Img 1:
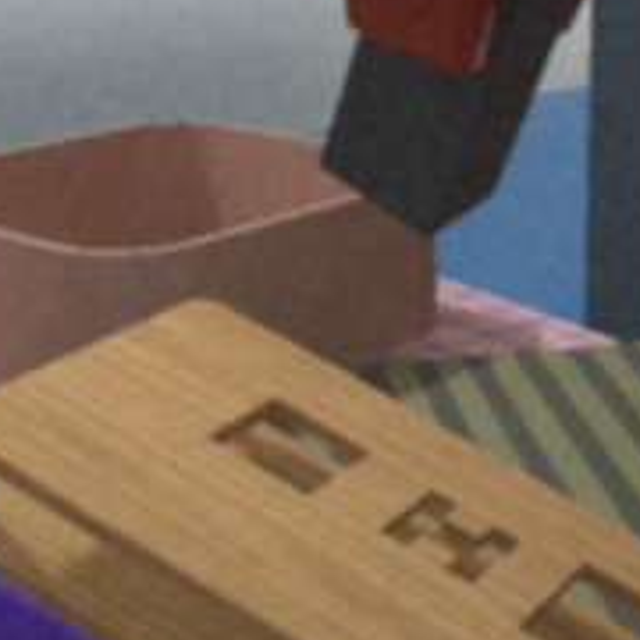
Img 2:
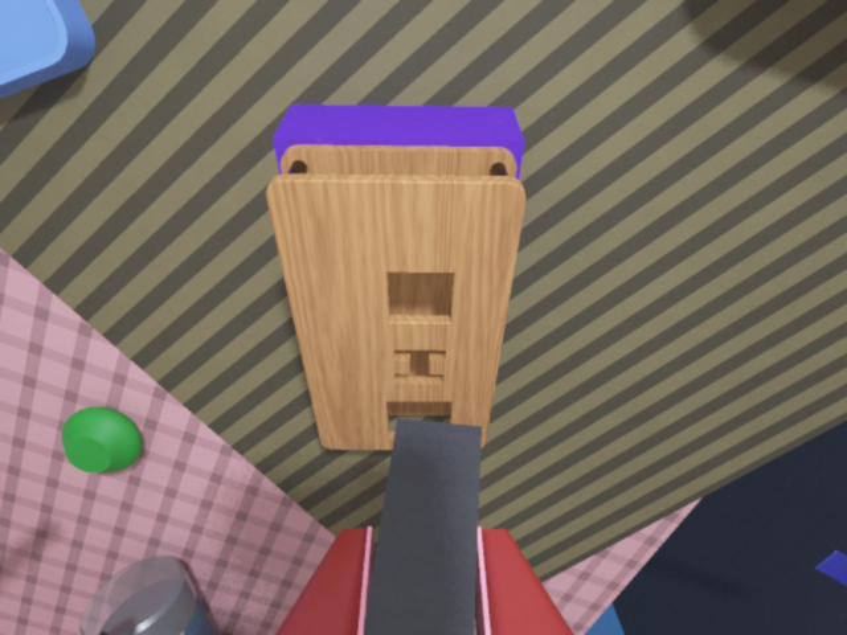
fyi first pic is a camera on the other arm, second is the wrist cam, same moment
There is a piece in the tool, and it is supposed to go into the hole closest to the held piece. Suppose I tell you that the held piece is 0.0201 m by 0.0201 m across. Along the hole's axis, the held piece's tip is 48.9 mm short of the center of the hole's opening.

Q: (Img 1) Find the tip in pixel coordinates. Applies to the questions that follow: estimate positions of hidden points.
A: [407, 181]

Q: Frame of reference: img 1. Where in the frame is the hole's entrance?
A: [292, 444]

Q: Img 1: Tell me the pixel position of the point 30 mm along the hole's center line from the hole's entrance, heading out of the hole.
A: [331, 285]

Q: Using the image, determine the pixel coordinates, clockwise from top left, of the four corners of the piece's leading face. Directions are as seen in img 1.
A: [317, 166], [390, 125], [493, 195], [426, 240]

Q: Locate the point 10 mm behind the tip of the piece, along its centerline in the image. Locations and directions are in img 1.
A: [428, 123]

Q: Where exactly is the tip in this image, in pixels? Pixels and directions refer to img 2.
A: [438, 441]

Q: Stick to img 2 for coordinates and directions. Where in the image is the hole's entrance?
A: [420, 299]

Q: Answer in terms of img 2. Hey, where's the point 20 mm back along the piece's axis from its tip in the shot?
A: [430, 522]

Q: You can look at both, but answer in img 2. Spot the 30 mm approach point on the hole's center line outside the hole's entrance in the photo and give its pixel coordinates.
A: [419, 370]

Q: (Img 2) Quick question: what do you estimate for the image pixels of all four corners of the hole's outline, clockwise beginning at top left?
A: [386, 273], [453, 273], [450, 323], [389, 322]

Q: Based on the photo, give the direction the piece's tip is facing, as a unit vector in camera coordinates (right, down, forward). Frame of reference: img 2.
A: [0.11, -0.76, 0.64]

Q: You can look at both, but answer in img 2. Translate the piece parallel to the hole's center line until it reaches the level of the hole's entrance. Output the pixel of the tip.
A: [435, 312]

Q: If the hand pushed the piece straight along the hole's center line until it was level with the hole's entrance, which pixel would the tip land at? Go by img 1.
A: [335, 449]

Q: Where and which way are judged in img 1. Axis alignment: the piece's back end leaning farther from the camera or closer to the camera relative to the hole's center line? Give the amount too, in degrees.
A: 9° closer

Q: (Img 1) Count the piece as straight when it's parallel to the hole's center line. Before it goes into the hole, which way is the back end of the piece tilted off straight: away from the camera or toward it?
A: The back end is tilted 9° toward the camera.

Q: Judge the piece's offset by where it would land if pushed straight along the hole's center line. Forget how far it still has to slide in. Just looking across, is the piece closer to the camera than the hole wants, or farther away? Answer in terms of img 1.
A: farther away

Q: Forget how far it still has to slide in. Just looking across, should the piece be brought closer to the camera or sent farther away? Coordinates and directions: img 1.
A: closer

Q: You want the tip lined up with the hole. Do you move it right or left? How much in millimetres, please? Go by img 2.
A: 5 mm left

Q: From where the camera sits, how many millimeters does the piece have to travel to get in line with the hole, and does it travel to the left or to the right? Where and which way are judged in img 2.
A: 5 mm, to the left
